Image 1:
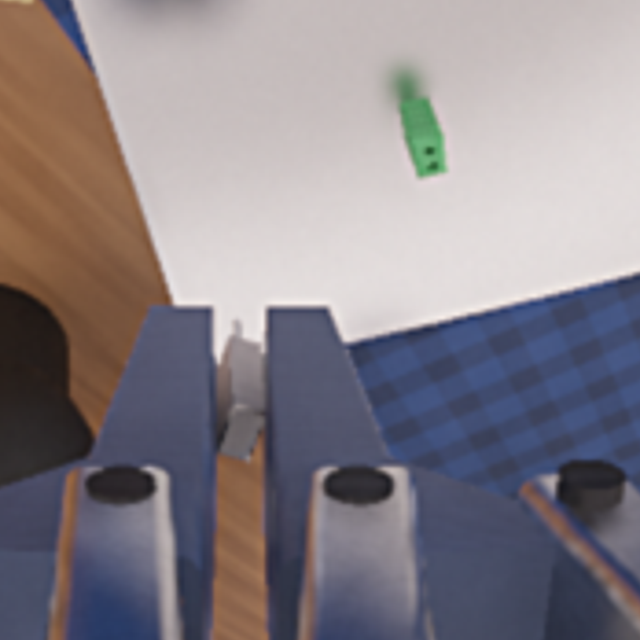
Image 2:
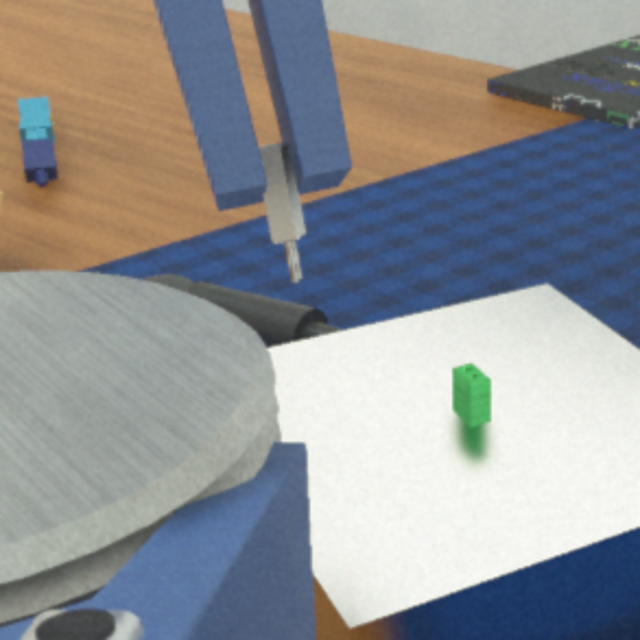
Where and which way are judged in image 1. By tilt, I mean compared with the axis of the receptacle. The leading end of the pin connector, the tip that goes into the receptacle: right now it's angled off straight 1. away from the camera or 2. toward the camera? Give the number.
1
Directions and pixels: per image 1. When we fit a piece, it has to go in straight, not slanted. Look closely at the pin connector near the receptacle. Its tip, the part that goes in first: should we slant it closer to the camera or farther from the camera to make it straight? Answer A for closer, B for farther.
A
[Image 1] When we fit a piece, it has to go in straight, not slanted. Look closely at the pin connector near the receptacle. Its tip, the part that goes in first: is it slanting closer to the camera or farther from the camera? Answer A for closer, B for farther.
B
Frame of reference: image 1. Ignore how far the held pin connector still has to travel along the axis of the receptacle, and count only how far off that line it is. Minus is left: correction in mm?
27.4 mm
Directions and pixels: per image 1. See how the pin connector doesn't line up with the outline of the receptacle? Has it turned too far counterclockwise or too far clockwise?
clockwise
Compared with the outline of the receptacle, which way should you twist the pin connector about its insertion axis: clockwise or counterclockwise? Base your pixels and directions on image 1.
Twist it counterclockwise.
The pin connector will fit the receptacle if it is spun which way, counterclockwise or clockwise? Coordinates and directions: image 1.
counterclockwise
